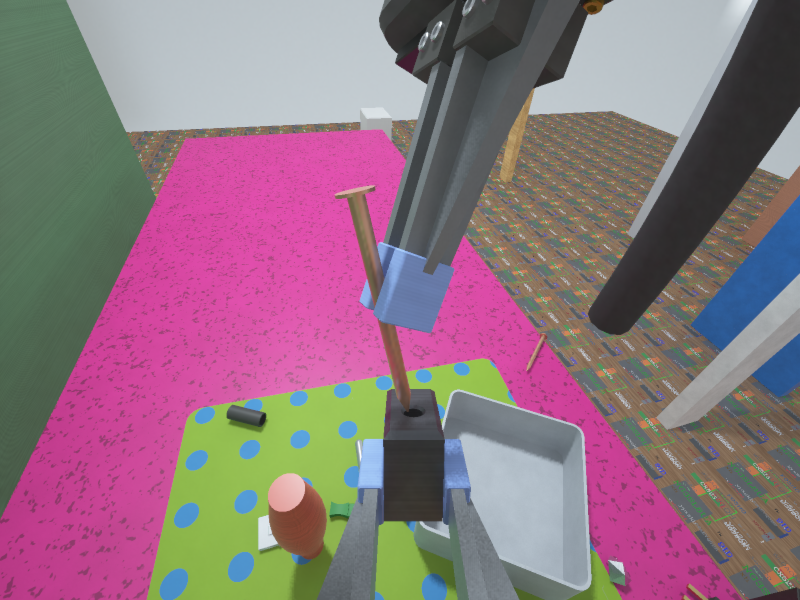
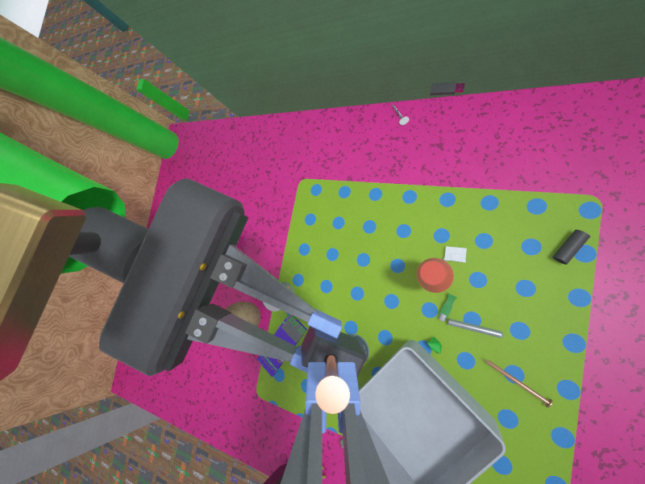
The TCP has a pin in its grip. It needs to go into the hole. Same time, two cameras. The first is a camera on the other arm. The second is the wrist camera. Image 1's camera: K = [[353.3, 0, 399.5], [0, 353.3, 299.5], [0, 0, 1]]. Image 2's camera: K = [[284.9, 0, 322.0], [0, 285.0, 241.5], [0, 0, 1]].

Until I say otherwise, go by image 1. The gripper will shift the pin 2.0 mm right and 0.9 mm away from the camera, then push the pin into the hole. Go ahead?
No. Swing the pin's tail end 11° right and 13° away from the camera, pivoting on its leading end. Then make that move, and slide it straight in.
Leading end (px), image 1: (407, 411)
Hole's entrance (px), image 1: (413, 410)
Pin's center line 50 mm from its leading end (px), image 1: (377, 285)
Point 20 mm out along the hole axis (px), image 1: (413, 358)
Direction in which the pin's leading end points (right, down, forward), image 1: [0.19, 0.90, 0.40]
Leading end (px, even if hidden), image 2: (331, 357)
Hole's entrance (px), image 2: (331, 361)
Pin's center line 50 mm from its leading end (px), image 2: (331, 376)
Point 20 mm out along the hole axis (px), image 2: (335, 377)
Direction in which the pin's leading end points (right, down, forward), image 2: [0.02, 0.24, 0.97]
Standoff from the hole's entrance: 0.2 mm
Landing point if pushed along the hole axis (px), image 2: (331, 357)
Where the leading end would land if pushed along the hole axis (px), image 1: (407, 412)
